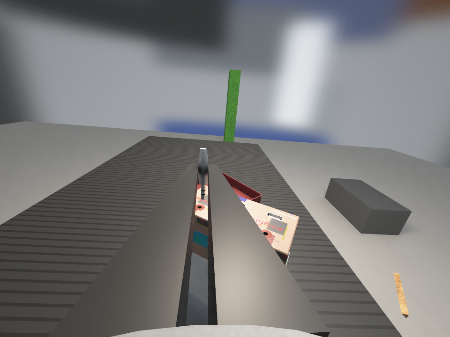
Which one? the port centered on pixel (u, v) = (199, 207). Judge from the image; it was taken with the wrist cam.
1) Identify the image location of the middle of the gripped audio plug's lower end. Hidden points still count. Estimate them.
[203, 199]
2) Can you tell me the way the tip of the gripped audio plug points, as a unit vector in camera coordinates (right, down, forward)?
[-0.04, 0.95, 0.31]
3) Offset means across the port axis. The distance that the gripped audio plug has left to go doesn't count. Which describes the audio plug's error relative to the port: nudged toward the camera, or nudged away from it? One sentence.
It's nudged toward the camera.
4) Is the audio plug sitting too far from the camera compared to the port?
No
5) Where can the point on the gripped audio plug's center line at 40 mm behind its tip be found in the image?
[203, 150]
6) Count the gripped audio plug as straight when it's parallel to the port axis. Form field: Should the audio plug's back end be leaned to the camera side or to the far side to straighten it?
The back end should be leaned 5° to the camera side.
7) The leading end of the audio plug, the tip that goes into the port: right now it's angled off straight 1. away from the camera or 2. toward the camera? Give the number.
2
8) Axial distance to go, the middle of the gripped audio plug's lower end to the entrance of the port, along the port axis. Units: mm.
14 mm
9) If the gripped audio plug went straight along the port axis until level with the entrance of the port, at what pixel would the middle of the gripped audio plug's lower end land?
[202, 213]
